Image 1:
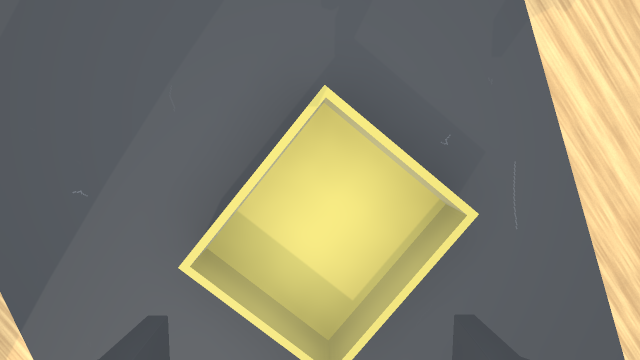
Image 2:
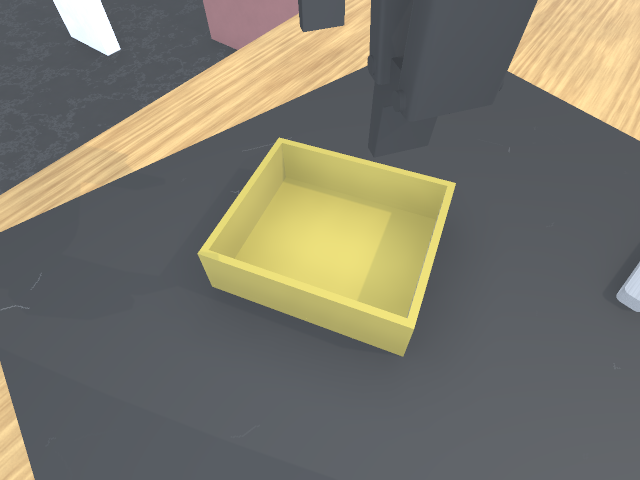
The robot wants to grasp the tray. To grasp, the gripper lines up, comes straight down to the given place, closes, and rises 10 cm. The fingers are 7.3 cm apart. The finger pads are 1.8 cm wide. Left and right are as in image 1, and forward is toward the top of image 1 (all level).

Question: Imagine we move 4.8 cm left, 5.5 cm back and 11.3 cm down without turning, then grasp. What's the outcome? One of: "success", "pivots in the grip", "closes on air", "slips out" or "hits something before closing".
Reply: hits something before closing

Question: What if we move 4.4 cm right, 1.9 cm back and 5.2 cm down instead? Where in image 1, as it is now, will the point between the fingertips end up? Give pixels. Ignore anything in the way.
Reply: (423, 319)

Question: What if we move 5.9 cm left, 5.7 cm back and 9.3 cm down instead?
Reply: (198, 351)
